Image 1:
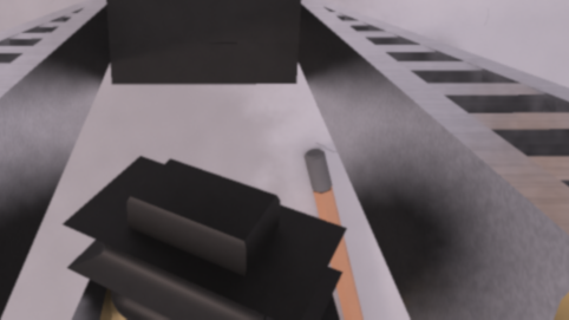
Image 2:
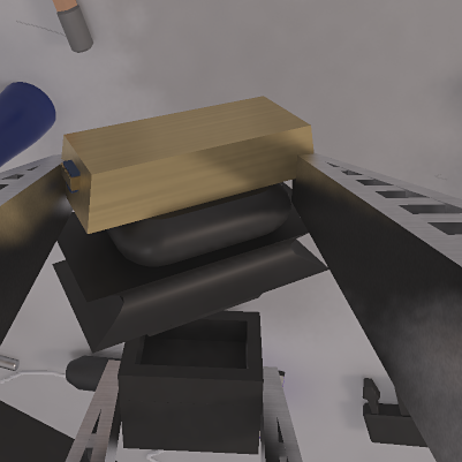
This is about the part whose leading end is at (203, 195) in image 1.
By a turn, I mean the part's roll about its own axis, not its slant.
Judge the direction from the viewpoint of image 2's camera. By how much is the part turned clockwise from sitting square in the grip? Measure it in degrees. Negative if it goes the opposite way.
-25
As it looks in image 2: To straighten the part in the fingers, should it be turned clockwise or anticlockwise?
Clockwise
